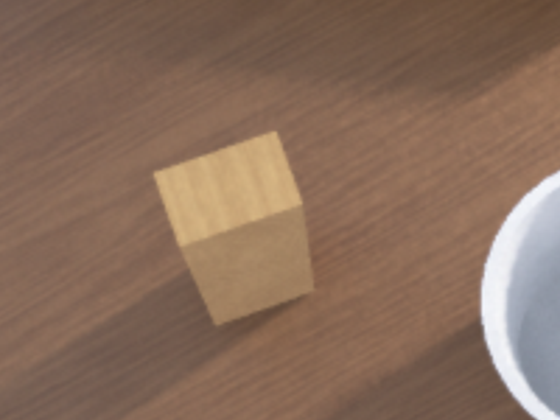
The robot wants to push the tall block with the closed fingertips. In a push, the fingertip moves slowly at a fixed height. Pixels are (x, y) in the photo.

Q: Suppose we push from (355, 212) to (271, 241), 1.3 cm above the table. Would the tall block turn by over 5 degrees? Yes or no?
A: Yes
